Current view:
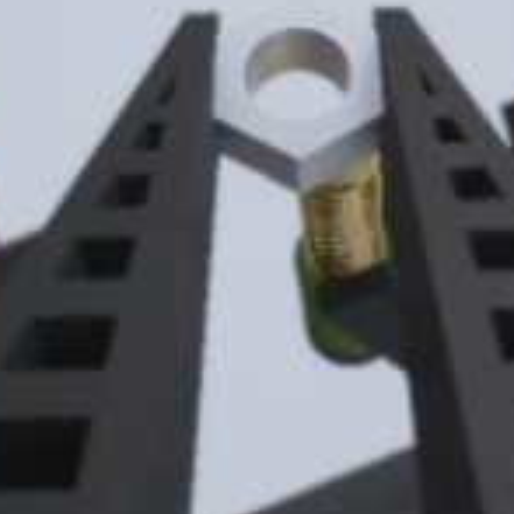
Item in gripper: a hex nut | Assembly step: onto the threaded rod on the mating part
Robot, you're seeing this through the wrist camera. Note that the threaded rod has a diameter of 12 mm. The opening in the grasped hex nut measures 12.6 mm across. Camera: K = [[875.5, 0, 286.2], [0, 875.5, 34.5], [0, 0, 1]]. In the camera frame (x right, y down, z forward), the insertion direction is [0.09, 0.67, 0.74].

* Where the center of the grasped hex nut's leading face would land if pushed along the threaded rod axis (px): (303, 153)
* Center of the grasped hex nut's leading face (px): (298, 114)
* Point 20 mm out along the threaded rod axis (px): (326, 54)
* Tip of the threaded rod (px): (335, 152)
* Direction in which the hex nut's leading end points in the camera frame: [0.02, 0.56, 0.83]

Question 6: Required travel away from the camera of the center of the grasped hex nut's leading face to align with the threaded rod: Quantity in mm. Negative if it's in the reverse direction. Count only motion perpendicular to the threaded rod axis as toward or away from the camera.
0
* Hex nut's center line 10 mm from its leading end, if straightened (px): (291, 63)
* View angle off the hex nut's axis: 29°

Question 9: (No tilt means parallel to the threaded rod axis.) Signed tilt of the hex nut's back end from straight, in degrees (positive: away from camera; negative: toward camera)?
-9°

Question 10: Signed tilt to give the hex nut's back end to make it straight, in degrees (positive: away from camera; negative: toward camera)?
+9°
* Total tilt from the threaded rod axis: 9°
